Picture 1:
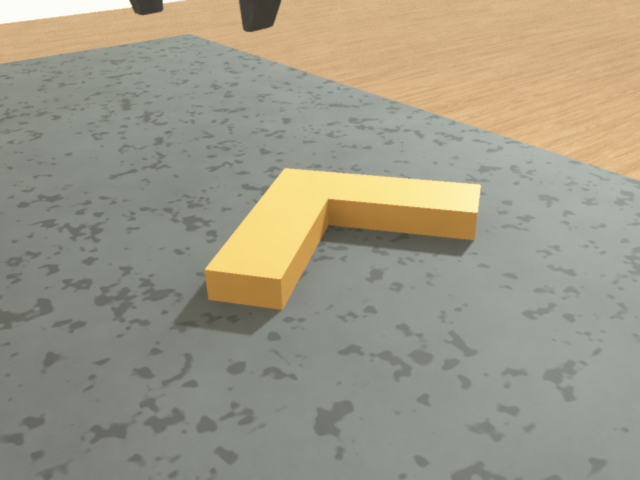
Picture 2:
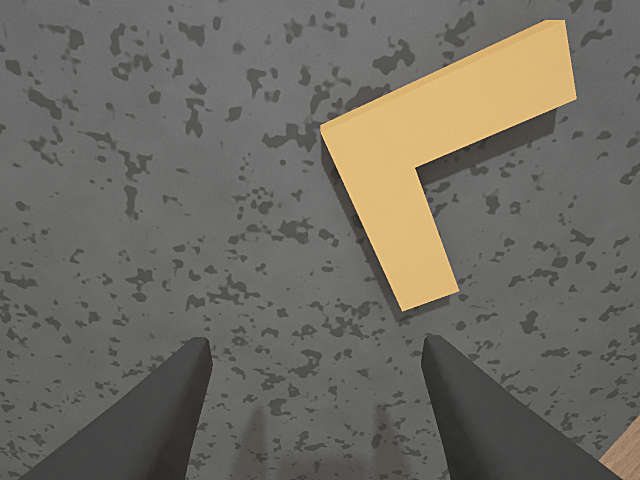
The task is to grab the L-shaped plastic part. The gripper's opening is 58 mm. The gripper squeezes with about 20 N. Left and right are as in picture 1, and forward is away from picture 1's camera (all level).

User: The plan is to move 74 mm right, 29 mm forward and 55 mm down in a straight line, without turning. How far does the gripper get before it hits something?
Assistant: All the way
